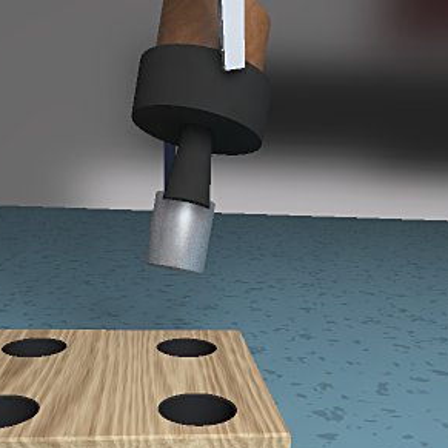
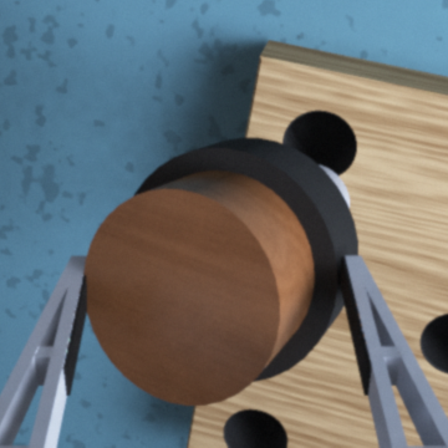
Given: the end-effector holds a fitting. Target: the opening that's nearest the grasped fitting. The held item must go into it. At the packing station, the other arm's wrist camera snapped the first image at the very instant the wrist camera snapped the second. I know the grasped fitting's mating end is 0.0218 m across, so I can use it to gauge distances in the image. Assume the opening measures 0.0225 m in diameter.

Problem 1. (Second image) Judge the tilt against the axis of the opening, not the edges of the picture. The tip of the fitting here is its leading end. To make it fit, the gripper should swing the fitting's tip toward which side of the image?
Left
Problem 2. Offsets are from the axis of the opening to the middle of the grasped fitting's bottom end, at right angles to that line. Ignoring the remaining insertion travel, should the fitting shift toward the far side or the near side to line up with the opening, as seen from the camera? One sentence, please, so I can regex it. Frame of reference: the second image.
It should shift toward the near side.
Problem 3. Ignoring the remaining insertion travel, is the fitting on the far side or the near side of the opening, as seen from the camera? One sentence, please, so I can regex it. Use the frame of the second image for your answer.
It is on the far side.
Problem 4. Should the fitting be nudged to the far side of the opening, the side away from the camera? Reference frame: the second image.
No
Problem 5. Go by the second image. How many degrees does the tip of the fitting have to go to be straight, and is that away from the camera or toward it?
11°, toward the camera
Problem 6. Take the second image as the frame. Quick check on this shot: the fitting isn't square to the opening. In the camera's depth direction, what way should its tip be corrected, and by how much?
Toward the camera, 11°
